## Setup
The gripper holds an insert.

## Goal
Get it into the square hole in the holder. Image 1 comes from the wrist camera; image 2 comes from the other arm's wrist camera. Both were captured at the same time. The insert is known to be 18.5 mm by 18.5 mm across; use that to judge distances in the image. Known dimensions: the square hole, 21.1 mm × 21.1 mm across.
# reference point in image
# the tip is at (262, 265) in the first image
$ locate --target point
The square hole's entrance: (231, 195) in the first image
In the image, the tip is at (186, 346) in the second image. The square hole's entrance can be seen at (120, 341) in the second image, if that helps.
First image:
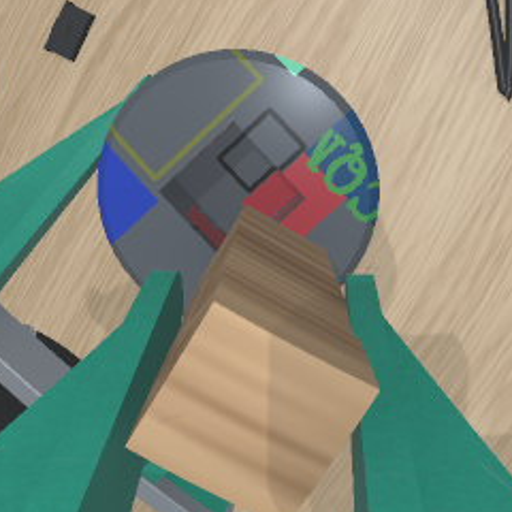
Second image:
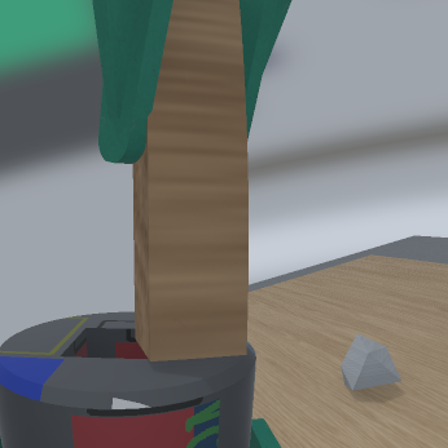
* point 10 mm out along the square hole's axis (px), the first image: (225, 203)
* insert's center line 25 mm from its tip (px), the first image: (260, 296)
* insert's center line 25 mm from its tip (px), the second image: (186, 222)
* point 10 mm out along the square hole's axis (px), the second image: (118, 297)
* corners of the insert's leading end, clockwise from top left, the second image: (135, 338), (215, 334), (246, 354), (150, 361)
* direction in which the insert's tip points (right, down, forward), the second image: [0.01, 0.99, 0.15]
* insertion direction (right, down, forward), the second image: [0.02, 0.98, 0.22]
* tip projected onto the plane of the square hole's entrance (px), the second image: (186, 350)
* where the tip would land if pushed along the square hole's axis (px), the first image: (262, 264)
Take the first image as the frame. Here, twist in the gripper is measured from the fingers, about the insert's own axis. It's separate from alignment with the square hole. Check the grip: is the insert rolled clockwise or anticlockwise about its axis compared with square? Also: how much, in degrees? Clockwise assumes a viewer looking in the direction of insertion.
clockwise, 30.1 deg
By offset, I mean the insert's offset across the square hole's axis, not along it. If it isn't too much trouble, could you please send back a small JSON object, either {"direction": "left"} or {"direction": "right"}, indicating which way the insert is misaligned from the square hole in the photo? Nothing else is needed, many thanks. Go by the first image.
{"direction": "right"}
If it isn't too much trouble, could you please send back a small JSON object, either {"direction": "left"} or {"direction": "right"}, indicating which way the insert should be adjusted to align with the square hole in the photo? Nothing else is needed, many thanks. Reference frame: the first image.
{"direction": "left"}
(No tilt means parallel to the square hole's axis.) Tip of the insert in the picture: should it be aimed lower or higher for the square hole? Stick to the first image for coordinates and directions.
higher
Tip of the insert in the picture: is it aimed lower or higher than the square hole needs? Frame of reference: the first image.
lower
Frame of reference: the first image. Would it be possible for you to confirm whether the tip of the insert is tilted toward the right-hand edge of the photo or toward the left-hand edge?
It is tilted toward the left-hand edge.
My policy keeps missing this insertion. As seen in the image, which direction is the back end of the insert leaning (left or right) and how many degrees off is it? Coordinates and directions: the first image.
Right, 3.0 degrees
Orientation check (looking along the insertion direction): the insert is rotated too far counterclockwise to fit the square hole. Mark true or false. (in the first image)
True
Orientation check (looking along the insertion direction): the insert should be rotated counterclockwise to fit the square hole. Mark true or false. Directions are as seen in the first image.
False
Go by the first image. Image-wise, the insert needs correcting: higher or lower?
Higher
